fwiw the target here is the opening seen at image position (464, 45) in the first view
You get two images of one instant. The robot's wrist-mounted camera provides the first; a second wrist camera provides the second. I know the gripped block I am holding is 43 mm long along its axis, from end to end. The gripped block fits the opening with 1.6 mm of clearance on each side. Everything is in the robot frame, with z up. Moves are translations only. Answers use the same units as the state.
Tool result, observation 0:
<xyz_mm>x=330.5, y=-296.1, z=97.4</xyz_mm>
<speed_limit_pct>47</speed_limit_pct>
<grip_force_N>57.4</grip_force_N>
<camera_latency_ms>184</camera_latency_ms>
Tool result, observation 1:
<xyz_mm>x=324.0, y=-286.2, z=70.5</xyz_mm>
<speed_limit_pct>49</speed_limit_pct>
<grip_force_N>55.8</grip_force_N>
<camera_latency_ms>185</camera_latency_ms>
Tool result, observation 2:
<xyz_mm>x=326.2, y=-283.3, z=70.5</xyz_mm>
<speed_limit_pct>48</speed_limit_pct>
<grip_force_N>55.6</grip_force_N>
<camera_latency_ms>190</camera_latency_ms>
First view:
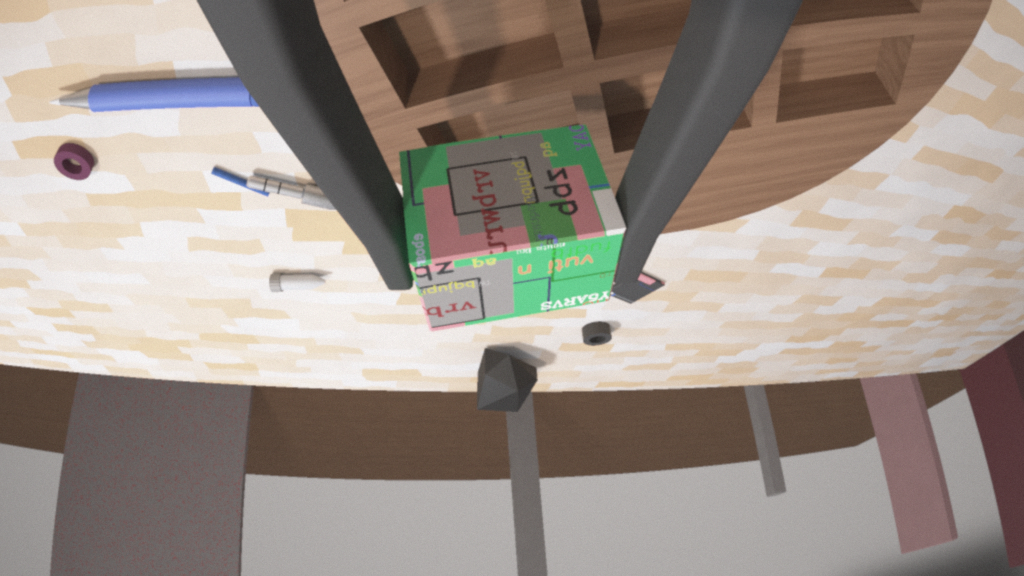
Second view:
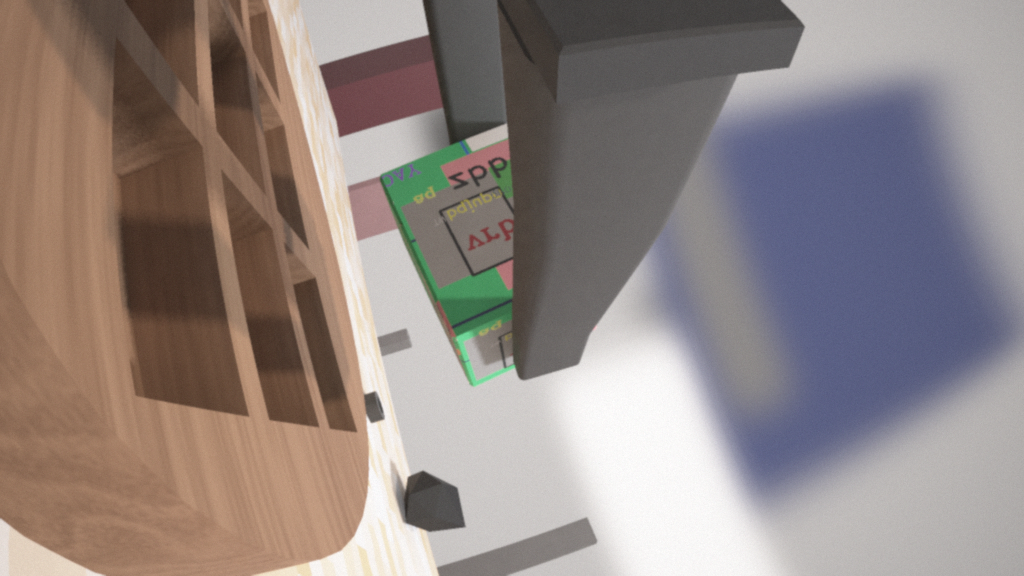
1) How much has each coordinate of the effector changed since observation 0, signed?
x=-4.3, y=12.8, z=-26.9

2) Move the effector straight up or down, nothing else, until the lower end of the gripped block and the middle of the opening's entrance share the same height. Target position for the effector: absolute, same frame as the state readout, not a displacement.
x=326.2, y=-283.3, z=31.5

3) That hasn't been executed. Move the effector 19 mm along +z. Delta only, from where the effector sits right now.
x=0.0, y=0.0, z=19.0

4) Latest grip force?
55.6 N
